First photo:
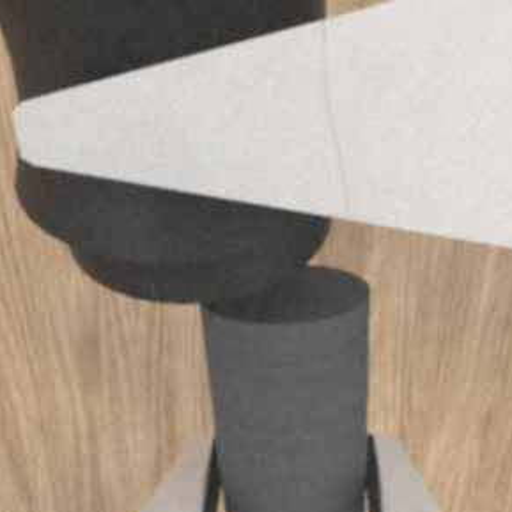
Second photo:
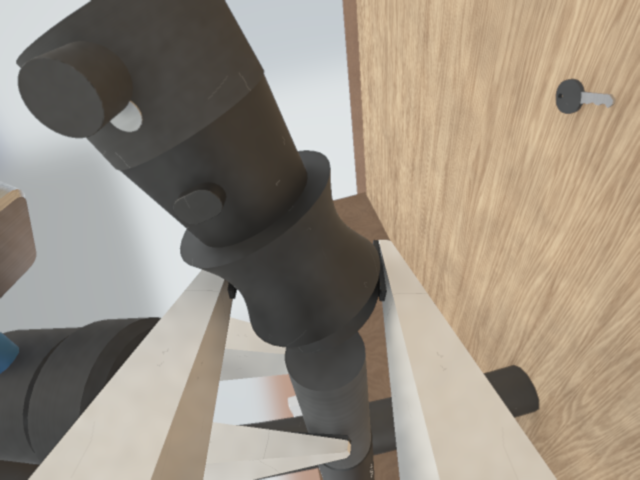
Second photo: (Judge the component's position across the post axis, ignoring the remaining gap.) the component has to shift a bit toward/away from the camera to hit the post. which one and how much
toward, 10 mm

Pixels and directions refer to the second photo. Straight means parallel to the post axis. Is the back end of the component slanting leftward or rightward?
It slants leftward.

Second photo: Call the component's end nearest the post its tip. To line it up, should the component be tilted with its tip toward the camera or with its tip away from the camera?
Tilt it 5.5° with its tip away from the camera.

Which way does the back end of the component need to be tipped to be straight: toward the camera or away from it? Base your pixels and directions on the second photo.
The back end needs to be tipped toward the camera.

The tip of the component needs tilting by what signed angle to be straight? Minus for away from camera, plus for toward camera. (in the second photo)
-5.5°

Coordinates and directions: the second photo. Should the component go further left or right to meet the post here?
left
